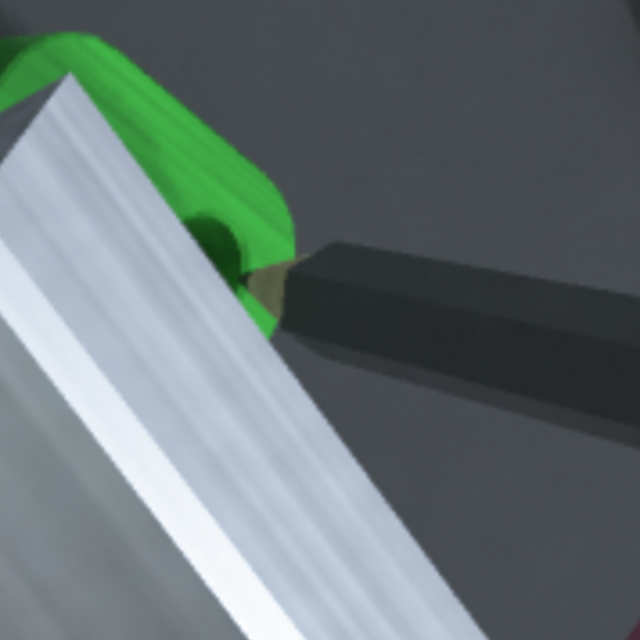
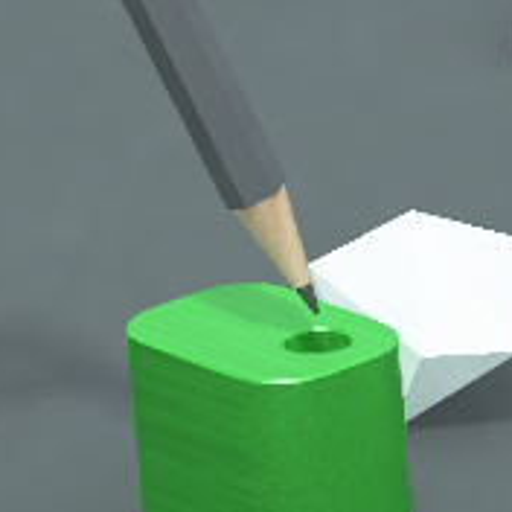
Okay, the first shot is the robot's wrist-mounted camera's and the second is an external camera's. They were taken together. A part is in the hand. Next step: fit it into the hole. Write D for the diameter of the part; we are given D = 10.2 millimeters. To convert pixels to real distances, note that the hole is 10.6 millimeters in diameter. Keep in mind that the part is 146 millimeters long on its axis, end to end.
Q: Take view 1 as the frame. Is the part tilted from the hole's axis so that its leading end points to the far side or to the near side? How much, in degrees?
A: far side, 21°
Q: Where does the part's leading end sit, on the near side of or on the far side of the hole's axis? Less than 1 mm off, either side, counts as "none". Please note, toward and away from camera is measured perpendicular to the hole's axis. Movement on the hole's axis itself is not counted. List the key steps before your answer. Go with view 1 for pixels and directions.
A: View 1: leading end at (242, 278), hole at (205, 270)
View 2: leading end at (317, 313), hole at (317, 339)
Let g be the gap along the axis, d the offset away from view 1's camera, and s the offset downward in view 1
s ≈ 0.8 mm
In view 1 it looks 3.6 mm out along the axis: 0.67 g + 0.74 d = 3.6
In view 2 it looks 4.1 mm out along the axis: 0.93 g - 0.13 d - 0.34 s = 4.1
Solving: g = 4.8 mm, d = 0.5 mm
So: none
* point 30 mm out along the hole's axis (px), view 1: (430, 267)
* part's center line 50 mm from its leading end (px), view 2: (173, 28)
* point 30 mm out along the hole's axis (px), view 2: (304, 157)
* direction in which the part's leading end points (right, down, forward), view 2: [0.37, 0.85, 0.37]
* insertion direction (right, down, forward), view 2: [0.00, 0.92, 0.39]
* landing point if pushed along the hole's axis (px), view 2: (319, 341)
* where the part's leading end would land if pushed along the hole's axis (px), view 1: (209, 279)
